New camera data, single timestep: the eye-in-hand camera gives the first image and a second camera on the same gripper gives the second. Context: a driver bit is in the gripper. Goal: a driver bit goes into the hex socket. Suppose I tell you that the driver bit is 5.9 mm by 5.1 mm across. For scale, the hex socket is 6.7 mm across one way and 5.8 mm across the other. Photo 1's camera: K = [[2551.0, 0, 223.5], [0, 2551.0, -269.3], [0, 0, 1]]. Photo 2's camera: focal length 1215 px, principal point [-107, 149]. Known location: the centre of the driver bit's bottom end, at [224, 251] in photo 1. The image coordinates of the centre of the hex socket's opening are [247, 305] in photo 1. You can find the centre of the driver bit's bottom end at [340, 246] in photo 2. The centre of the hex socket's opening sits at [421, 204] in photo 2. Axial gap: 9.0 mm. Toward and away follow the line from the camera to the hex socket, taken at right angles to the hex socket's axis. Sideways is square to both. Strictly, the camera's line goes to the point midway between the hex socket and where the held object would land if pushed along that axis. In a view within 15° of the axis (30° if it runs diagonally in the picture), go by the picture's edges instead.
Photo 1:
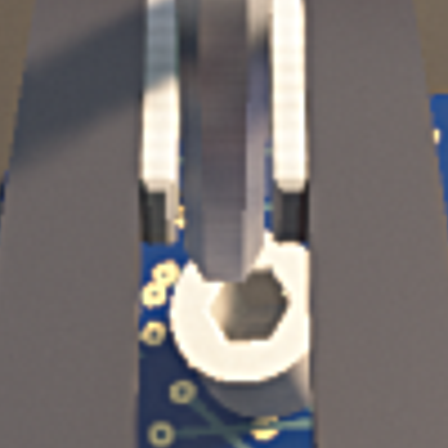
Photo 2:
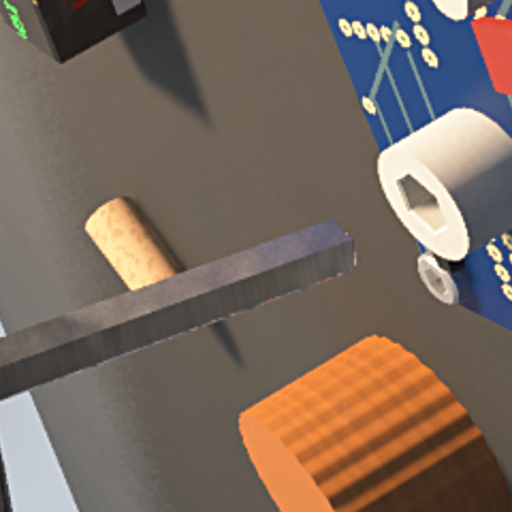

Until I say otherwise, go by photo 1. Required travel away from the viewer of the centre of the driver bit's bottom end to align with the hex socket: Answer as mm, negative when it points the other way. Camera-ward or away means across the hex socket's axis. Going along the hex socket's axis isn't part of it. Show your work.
Photo 1: tip at [224, 251], hex socket at [247, 305]
Photo 2: tip at [340, 246], hex socket at [421, 204]
Let g be the gap along the axis, d the offset away from photo 1's camera, and s the offset to the right in photo 1
s ≈ 0.5 mm
In photo 1 it looks 4.3 mm out along the axis: 0.44 g + 0.9 d = 4.3
In photo 2 it looks 8.4 mm out along the axis: 0.92 g + 0.4 d - 0.01 s = 8.4
Solving: g = 9.0 mm, d = 0.4 mm
Answer: -0.4

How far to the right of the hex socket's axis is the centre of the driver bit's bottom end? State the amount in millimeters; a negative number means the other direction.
0.5

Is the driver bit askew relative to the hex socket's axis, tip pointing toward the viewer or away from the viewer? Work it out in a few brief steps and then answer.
Tip at [224, 251]
30 mm back along its center line: [224, 99]
If it were straight, that would be at [115, 67]
The difference has a component of 75.4 px toward the viewer
At about 13.06 px/mm, that's 75.4 / 13.06 = 5.8 mm
Its tail end leans asin(5.8 / 30) = 11° that way, so its tip points away from the viewer
Answer: Away

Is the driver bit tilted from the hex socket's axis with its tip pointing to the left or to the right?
Left

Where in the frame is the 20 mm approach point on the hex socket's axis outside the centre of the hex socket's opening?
[183, 197]

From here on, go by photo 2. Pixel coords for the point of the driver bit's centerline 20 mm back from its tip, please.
[159, 311]

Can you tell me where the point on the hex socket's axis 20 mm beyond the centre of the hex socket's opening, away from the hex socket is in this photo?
[248, 307]

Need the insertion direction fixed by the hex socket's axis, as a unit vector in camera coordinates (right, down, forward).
[0.87, -0.49, 0.08]

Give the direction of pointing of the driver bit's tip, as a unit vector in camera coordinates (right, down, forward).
[0.93, -0.29, 0.23]

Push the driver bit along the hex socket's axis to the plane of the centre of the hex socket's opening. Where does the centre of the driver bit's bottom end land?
[416, 200]

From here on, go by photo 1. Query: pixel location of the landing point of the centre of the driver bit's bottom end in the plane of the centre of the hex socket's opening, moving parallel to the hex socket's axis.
[251, 297]

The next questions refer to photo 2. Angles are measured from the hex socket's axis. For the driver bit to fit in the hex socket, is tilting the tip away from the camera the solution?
No

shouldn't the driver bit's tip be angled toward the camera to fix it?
yes
